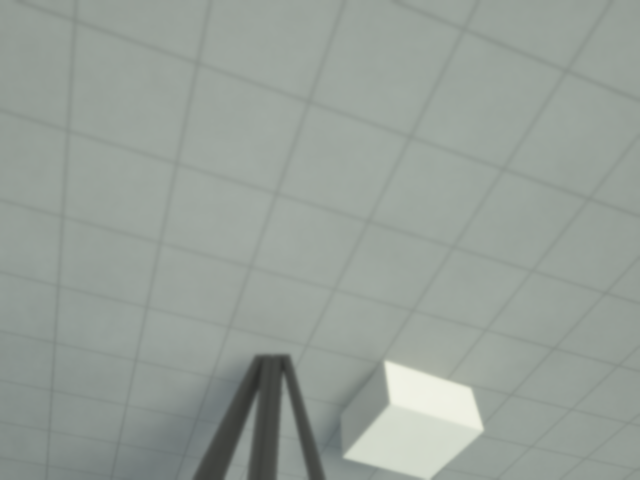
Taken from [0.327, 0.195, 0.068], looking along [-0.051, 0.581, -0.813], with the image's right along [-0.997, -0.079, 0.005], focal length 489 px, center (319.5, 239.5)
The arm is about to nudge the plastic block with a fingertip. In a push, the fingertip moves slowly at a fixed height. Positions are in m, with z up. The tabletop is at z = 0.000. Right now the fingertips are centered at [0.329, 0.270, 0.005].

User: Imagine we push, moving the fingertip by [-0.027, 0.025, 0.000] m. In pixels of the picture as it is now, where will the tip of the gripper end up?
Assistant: [390, 442]

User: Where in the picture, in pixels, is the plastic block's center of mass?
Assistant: [407, 422]

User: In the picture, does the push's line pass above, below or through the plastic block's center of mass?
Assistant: Below it

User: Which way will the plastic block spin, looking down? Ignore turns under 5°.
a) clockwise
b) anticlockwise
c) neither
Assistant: b
